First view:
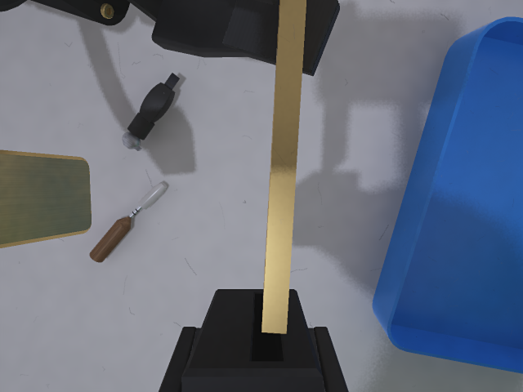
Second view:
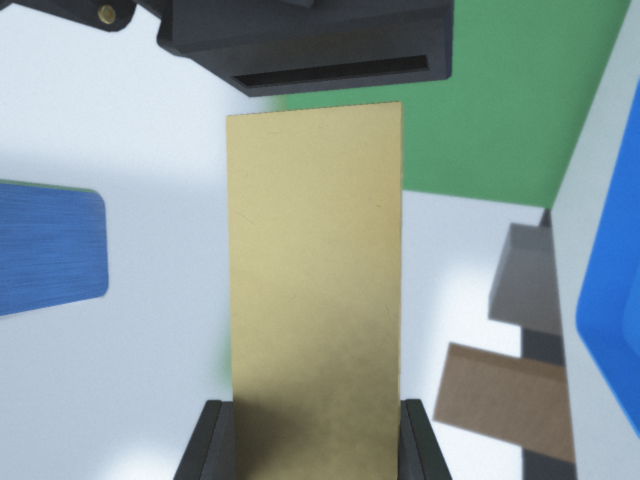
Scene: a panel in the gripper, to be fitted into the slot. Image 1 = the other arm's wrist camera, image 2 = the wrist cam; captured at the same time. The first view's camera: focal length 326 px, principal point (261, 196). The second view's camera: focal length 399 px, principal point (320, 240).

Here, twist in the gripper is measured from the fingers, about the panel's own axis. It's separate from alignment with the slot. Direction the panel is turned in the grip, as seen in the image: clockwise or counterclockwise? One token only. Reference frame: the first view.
counterclockwise

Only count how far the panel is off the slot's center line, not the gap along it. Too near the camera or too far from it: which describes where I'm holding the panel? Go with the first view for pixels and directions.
Too near the camera.

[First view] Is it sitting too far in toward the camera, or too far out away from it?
Too far in toward the camera

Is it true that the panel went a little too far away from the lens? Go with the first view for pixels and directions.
No

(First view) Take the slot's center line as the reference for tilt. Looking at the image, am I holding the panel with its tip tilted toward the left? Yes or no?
Yes

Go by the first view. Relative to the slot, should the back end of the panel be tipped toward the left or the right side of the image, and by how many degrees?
Toward the left side, 3 degrees

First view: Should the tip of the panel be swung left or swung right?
It should be swung right.

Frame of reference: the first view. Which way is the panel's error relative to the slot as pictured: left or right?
Right
